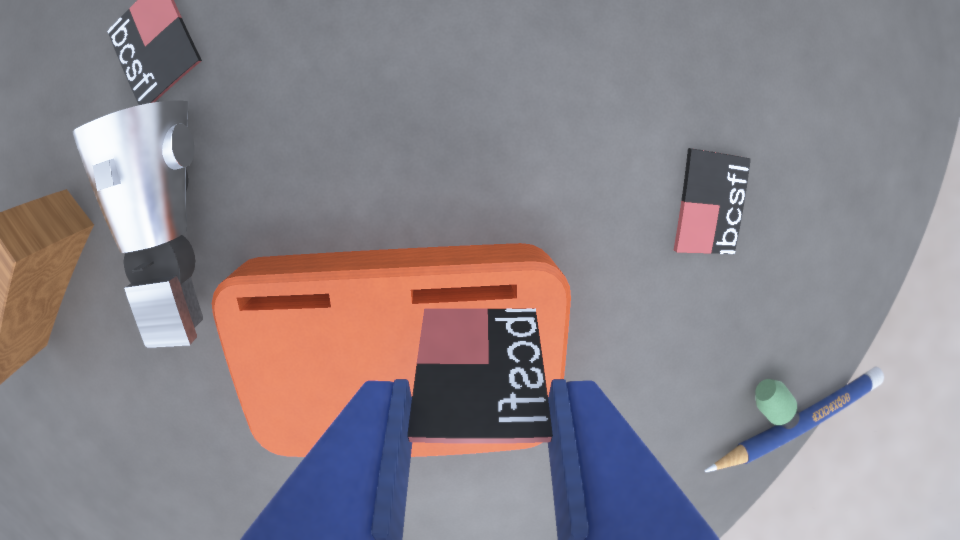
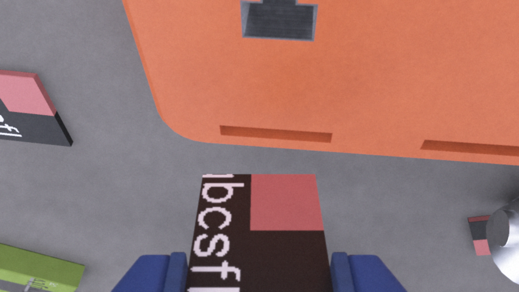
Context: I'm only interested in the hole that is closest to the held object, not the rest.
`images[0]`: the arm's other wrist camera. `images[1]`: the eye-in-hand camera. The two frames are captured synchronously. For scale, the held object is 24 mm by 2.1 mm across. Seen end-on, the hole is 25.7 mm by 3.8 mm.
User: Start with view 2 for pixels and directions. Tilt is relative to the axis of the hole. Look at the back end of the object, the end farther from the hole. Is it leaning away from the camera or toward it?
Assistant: Toward it
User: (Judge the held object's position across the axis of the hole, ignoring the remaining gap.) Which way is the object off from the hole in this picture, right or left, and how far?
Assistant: Left, 3 mm
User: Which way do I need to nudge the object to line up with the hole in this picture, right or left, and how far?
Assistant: Right, 3 mm
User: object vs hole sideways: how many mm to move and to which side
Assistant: 3 mm, right
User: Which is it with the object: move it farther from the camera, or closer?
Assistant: Move it closer to the camera, 1 mm.
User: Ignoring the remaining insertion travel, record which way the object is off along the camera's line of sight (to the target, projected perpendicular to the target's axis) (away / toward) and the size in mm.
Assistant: Away, 1 mm
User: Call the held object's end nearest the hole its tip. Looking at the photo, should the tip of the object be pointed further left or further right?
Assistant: It should be pointed further right.
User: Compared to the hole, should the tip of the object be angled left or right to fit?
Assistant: Right.
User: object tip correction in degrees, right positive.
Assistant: 5
